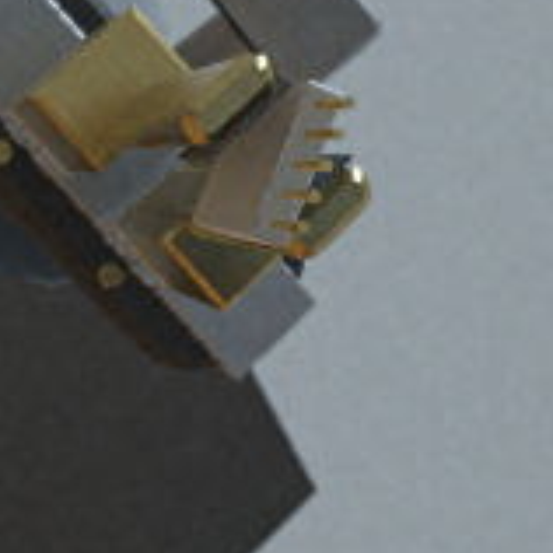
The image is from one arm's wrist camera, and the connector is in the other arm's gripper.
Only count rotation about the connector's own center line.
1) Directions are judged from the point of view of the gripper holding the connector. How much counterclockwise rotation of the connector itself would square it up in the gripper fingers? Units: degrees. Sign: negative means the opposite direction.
26

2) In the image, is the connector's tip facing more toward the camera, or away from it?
Toward

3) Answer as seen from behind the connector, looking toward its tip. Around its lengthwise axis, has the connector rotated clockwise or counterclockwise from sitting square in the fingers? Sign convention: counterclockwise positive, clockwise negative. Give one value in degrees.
-26

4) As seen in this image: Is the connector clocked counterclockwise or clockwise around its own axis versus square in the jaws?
Counterclockwise

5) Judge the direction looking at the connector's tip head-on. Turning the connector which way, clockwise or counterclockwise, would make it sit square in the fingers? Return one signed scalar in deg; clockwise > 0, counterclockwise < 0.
26
